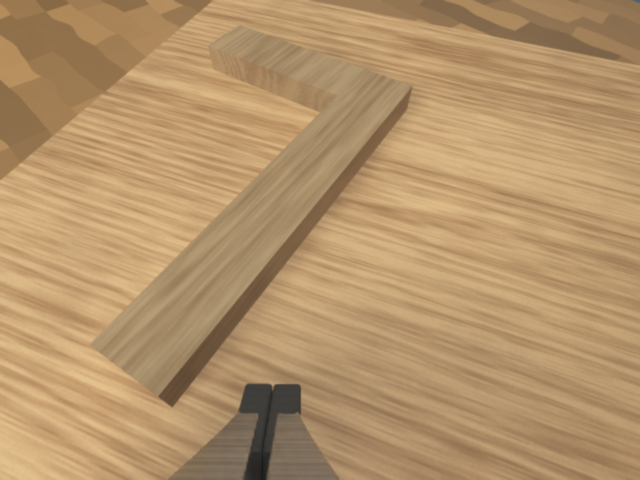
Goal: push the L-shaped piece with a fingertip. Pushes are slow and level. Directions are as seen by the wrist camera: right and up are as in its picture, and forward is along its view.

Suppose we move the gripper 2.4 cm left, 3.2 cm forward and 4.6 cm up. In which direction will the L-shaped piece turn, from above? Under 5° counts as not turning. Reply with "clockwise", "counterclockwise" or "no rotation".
clockwise

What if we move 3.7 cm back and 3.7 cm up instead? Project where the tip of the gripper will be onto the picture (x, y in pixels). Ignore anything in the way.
[247, 287]
